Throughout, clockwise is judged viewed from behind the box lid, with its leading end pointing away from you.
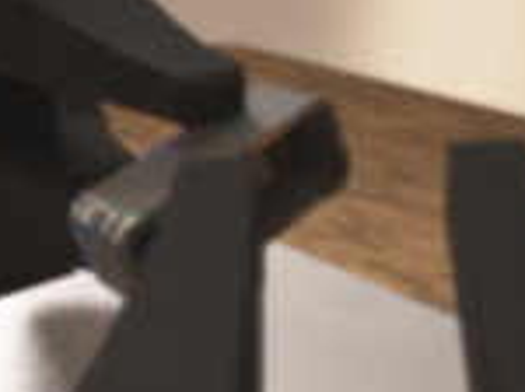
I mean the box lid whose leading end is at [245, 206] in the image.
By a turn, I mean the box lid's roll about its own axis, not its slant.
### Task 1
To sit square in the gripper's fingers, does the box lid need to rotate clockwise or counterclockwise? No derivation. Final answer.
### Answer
counterclockwise
